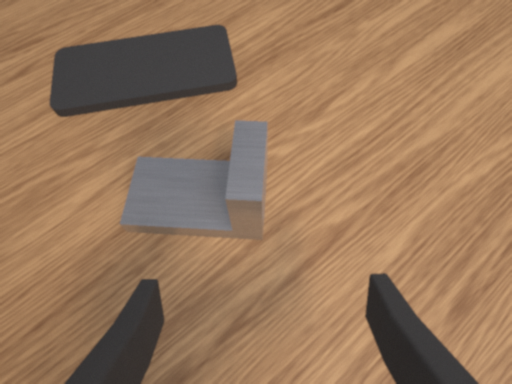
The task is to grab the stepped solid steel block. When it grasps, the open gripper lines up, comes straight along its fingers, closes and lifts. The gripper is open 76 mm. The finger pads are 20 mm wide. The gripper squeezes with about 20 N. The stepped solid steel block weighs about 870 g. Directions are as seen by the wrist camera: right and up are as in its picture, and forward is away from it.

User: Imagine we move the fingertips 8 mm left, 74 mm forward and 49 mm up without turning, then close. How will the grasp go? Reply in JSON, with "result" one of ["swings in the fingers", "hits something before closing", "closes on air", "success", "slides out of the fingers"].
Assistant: {"result": "success"}

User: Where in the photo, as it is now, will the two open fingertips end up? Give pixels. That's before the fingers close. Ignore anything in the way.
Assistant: [182, 177] and [313, 174]

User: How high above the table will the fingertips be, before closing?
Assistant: 46 mm

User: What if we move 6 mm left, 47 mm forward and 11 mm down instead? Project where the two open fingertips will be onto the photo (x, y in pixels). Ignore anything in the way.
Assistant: [174, 293] and [325, 290]

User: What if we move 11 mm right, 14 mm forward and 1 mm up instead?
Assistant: [197, 287] and [382, 282]
